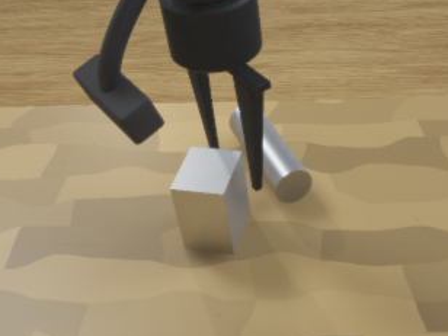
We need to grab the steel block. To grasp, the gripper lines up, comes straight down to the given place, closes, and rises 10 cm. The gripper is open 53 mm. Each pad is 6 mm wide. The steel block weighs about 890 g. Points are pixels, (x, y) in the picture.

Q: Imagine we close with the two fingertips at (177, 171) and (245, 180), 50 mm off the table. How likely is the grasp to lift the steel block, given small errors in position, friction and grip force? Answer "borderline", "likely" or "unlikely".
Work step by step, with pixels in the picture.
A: Way in: clear.
The fingers overlap it by 11 mm from their tips.
Width at the pads: 39 mm
Once gripped, the pads press on it head-on.
Weight: about 890 g
Center of mass: (212, 200), 6 mm horizontally from the middle of where it's gripped
The pads can hold that.
Answer: likely
